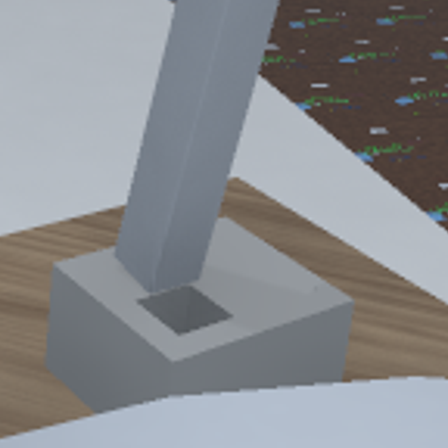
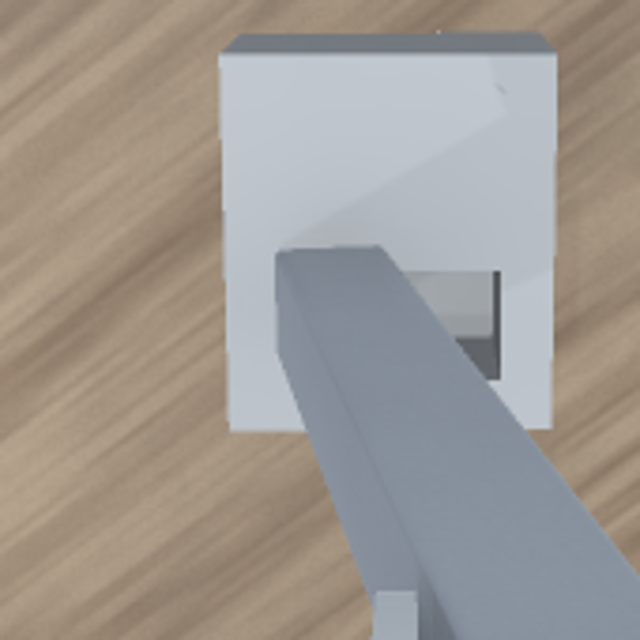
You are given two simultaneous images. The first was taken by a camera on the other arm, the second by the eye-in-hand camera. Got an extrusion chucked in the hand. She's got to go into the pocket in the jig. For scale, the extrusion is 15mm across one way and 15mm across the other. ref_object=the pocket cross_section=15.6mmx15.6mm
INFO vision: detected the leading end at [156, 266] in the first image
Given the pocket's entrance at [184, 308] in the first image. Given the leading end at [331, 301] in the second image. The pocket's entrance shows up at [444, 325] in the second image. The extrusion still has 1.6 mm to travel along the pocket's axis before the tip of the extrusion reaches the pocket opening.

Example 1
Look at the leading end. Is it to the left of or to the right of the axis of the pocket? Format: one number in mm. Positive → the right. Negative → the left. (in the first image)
-7.2

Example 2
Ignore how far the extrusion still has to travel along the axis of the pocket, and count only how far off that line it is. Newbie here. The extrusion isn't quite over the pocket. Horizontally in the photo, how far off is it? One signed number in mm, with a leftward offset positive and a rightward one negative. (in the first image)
+7.2 mm

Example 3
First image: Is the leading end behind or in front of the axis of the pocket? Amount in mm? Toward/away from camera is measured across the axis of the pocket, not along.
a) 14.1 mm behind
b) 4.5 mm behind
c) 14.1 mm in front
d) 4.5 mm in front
a

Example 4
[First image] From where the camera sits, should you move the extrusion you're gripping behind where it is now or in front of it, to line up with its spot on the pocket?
In front

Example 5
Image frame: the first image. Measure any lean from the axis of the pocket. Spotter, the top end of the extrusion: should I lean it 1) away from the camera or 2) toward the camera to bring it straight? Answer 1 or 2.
1

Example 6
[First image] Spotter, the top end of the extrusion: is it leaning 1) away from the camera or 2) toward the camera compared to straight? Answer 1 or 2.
2

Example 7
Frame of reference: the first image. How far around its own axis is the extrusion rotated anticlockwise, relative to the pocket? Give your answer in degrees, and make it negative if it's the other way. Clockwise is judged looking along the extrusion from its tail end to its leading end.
0

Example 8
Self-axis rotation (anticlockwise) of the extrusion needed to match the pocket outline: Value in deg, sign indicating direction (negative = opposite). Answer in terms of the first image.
0

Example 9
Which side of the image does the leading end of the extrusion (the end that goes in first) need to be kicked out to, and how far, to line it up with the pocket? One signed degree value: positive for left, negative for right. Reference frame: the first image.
-7°
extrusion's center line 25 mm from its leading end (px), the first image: [180, 177]
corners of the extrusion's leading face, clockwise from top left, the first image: [111, 253], [163, 240], [201, 279], [149, 294]
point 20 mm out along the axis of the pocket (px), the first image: [193, 226]
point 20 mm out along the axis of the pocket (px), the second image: [448, 372]
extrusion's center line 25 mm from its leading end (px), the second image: [360, 355]
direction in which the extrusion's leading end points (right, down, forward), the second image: [-0.19, -0.19, 0.96]
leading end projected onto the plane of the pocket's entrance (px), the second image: [331, 298]
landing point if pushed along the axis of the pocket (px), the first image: [155, 272]
